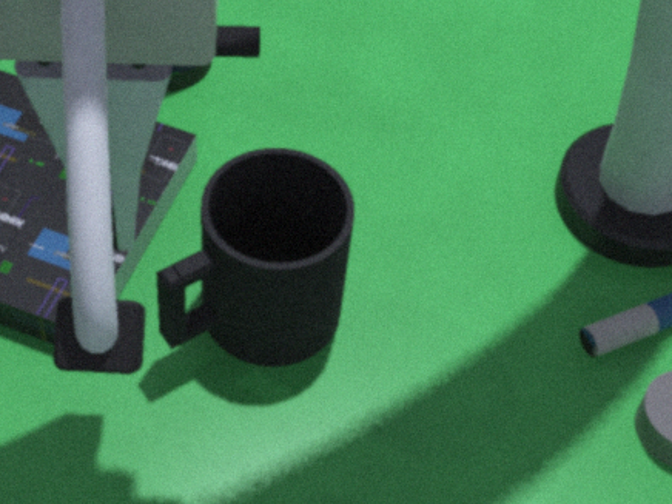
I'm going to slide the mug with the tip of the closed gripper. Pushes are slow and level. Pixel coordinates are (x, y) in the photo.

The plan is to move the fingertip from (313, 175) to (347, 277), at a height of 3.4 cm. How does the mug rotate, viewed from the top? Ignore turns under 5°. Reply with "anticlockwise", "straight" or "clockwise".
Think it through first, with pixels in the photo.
In the photo, it goes mostly down.
The center of mass is at (263, 271).
The push's line passes right of the center of mass.
Pushing down, right of the center of mass, turns it clockwise.
Answer: clockwise
